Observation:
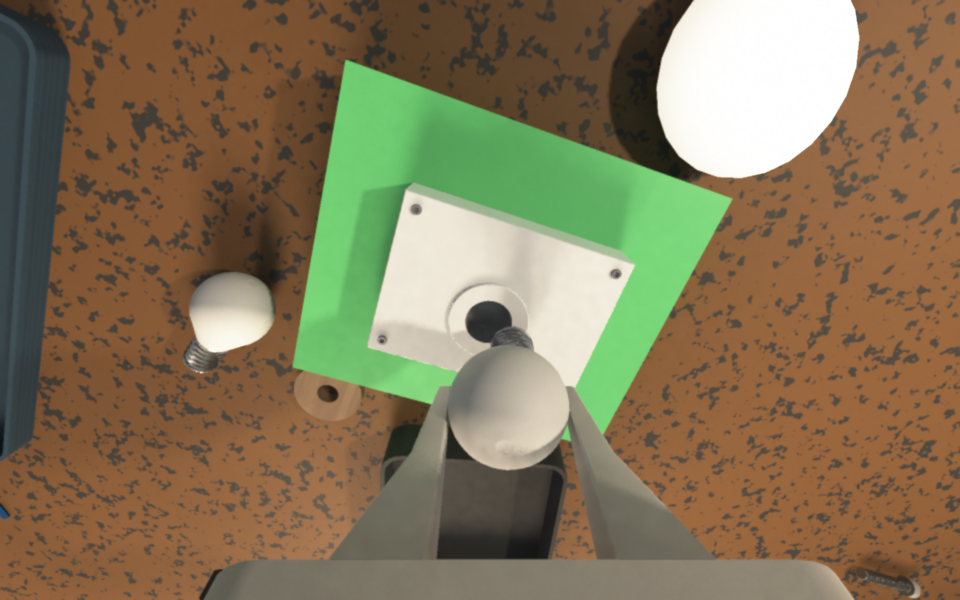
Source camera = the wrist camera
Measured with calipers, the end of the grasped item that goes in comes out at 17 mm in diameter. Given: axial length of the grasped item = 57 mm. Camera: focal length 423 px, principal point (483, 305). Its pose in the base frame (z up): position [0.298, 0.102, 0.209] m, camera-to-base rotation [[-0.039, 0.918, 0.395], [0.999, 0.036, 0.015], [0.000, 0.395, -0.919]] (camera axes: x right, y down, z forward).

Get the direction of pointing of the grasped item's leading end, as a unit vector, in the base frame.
[-0.01, 0.09, -1.00]
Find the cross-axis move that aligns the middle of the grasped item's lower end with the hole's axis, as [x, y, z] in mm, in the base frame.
[-7.0, -9.4, 0.0]
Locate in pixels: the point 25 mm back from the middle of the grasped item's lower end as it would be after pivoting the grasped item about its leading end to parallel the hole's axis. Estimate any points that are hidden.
(516, 380)
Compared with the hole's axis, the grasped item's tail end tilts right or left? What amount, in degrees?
Left, 5.4°
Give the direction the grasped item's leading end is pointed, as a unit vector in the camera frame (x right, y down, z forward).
[0.09, -0.40, 0.91]
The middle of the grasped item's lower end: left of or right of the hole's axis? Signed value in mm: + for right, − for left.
8.4
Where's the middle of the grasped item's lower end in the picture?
(512, 344)
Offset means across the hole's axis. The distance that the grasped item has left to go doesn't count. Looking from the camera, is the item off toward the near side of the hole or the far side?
Far side
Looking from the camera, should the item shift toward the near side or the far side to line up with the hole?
Near side
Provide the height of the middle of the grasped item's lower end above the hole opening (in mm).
4.7 mm
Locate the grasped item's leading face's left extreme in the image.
(492, 345)
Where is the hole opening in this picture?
(488, 322)
